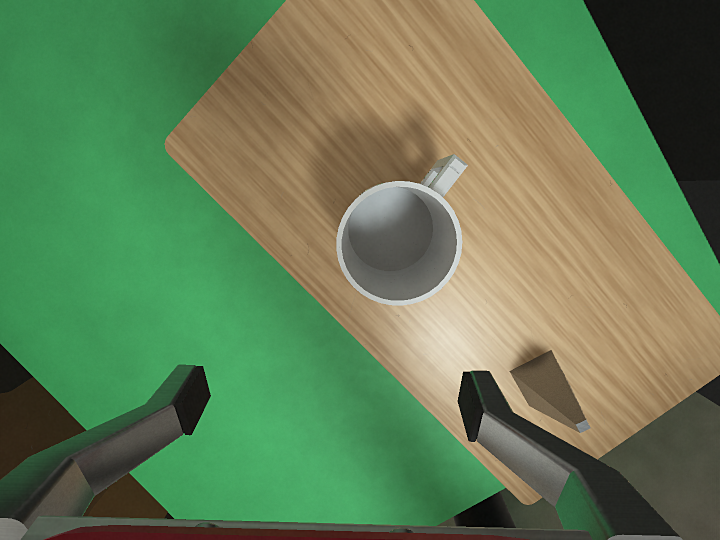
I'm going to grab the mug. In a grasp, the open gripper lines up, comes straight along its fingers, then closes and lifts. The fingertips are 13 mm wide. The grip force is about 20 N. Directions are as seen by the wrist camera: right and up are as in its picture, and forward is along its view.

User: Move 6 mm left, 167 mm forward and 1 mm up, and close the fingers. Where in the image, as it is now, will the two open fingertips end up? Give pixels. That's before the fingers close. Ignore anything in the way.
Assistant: (289, 314) and (393, 316)

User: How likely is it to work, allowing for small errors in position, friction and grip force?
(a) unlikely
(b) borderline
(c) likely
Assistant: a

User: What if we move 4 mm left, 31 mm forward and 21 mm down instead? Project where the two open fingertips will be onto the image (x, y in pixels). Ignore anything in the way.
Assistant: (229, 408) and (429, 412)

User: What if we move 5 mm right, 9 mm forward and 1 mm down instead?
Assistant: (232, 374) and (466, 379)

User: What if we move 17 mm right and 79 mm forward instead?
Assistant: (300, 336) and (451, 339)
